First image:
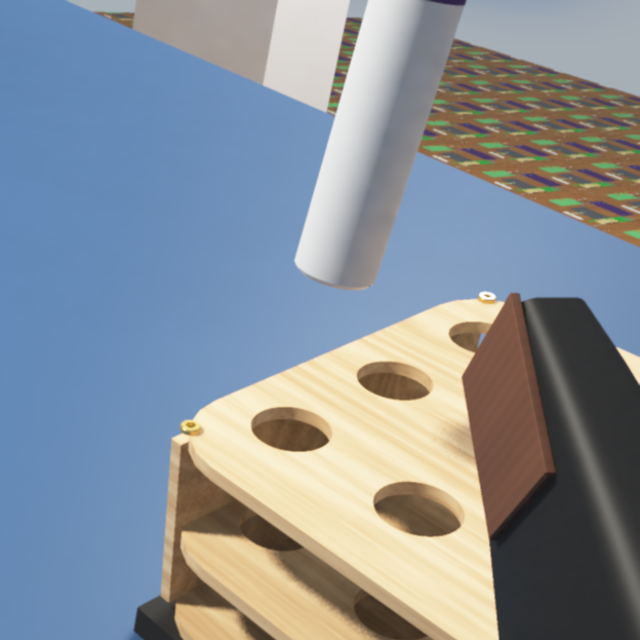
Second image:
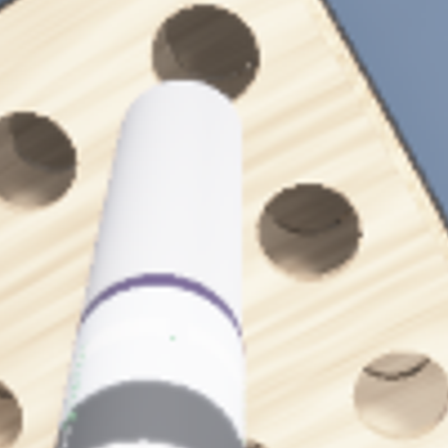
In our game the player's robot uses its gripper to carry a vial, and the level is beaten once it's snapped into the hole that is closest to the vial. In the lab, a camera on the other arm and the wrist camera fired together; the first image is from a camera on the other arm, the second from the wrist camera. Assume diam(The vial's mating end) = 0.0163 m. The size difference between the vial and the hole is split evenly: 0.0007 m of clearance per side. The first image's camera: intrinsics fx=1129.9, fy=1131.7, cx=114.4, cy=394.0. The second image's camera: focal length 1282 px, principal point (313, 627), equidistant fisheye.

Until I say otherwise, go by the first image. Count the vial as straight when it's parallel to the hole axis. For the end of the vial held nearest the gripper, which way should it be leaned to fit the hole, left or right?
left

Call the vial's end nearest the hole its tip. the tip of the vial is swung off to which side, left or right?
left

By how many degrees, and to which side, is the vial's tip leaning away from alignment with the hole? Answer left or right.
8.0 degrees, left

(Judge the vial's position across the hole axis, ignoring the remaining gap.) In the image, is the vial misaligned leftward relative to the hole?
No

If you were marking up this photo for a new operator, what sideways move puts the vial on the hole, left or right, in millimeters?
Left, 4.1 mm

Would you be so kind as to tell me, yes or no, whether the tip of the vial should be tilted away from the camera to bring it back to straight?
Yes

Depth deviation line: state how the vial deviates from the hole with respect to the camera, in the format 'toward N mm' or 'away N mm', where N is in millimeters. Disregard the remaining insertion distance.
away 1.0 mm

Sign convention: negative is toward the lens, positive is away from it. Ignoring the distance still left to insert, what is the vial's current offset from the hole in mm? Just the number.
1.0

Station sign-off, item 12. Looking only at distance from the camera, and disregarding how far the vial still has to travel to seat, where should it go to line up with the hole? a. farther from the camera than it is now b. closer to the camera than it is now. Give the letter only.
b
